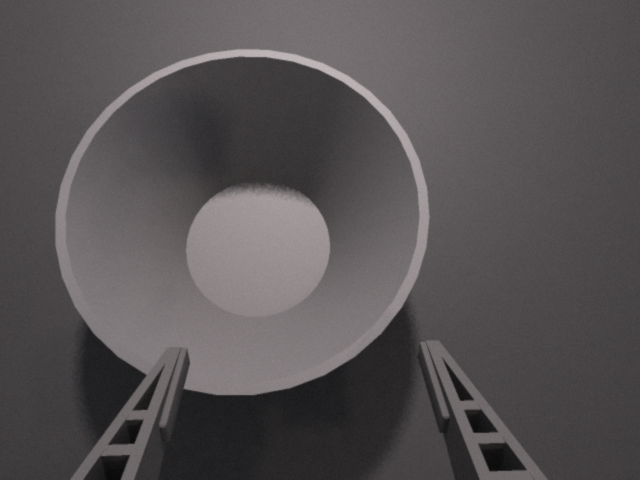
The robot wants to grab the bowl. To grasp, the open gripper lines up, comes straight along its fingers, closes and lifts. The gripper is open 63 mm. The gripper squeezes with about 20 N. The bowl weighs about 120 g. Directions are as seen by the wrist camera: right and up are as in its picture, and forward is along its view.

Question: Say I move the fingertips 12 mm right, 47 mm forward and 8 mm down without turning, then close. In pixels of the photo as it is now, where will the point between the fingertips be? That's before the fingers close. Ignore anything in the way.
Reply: (339, 345)

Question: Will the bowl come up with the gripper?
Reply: No

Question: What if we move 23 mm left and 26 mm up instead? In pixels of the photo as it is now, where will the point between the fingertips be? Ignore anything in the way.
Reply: (219, 257)

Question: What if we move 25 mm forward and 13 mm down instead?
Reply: (307, 373)
